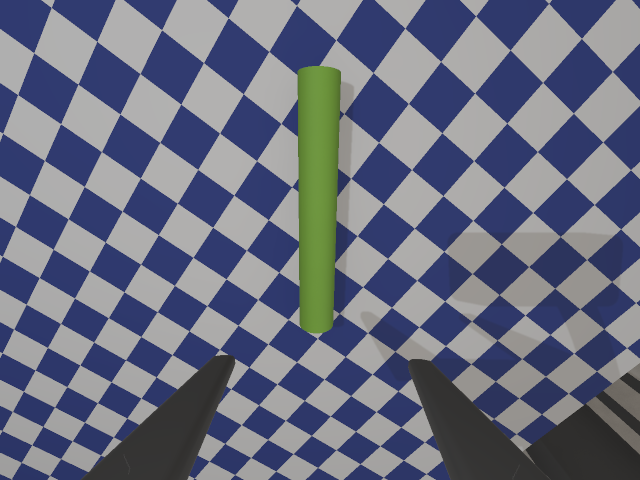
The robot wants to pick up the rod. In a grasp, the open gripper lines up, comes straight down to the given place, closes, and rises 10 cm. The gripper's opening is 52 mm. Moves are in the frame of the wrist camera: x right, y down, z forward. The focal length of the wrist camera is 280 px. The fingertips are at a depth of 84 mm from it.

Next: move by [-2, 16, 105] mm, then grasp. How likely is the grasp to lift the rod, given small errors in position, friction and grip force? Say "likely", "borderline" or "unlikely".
borderline

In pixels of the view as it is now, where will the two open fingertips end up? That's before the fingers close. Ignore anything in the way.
[279, 316] and [356, 318]

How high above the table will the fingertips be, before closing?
4 mm

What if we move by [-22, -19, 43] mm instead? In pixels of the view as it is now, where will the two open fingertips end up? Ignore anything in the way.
[215, 278] and [329, 280]

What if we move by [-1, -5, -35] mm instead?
[167, 418] and [467, 425]
